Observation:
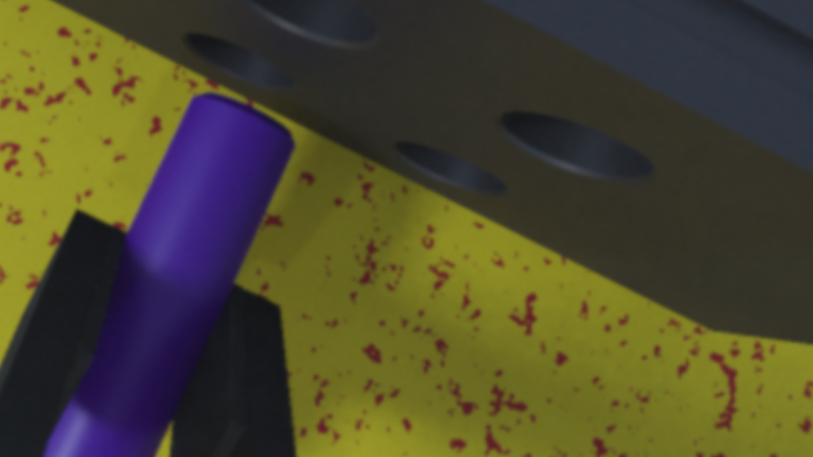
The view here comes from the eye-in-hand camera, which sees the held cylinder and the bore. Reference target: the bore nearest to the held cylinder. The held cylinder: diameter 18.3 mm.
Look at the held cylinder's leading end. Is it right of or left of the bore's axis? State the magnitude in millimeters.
Right, 5 mm
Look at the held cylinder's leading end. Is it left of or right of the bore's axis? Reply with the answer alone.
Right
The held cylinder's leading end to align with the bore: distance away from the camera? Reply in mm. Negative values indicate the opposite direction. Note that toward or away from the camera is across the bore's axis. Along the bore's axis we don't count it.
-2
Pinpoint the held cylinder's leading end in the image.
(247, 114)
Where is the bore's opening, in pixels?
(238, 63)
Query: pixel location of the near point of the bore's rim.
(244, 49)
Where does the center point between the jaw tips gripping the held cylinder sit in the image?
(152, 307)
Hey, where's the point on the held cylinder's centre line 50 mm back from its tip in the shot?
(106, 415)
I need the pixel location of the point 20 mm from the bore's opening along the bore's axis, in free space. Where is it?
(184, 178)
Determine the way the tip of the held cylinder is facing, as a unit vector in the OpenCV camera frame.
[0.42, -0.88, 0.22]
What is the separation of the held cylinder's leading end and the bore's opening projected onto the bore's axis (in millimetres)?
6 mm
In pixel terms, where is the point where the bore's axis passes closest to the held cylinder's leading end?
(222, 99)
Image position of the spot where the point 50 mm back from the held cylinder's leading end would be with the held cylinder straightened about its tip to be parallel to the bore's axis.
(107, 416)
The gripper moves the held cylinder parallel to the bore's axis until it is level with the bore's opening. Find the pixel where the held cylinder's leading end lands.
(263, 79)
